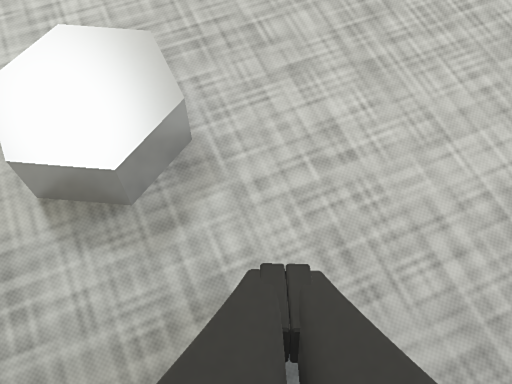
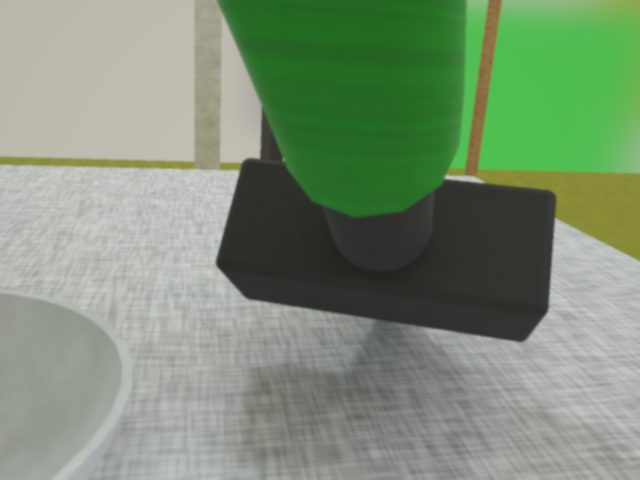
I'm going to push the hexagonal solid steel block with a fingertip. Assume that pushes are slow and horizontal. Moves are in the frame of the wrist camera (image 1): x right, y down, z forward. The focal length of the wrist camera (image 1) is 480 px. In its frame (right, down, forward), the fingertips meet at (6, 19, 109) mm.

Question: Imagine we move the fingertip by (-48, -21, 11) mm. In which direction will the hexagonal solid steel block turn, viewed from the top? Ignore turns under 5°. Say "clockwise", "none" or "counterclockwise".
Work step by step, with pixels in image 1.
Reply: The push goes from (284, 278) to (86, 184).
In image 1, it goes mostly left.
The center of mass is at (94, 113). Projected to the push's height, it's at (99, 123).
The push's line passes below the center of mass.
Pushing left, below the center of mass, turns it clockwise.
Answer: clockwise

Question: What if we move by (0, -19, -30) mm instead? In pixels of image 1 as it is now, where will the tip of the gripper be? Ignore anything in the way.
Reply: (295, 195)

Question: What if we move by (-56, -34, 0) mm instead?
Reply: (38, 126)
